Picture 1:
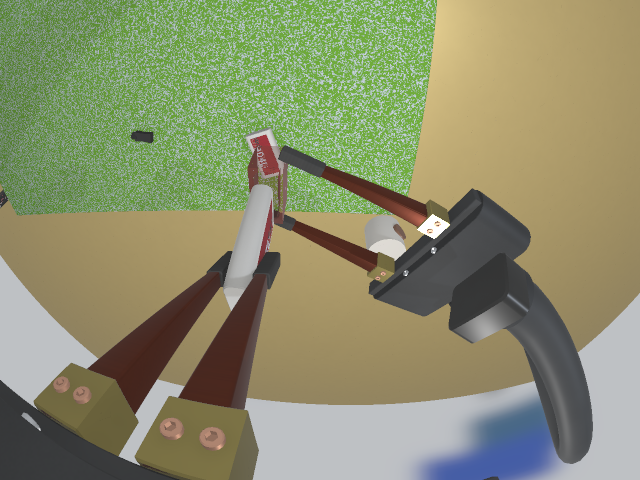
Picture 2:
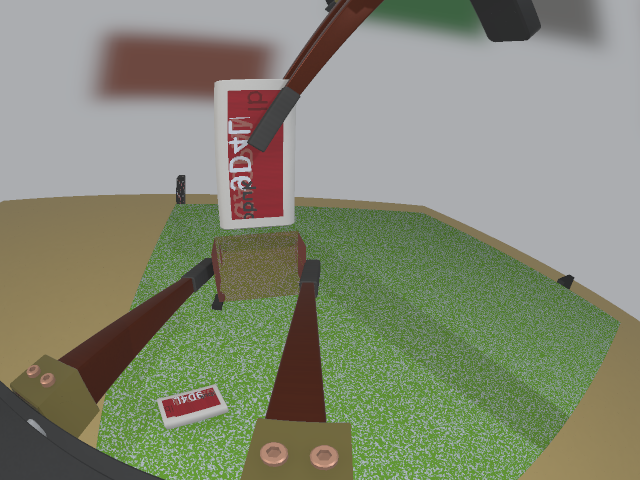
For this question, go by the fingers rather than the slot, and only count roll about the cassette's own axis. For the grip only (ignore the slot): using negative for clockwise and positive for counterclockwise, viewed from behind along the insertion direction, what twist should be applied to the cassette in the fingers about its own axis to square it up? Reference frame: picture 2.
6°

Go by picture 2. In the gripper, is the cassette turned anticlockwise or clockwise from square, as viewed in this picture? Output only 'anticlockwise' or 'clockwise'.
clockwise
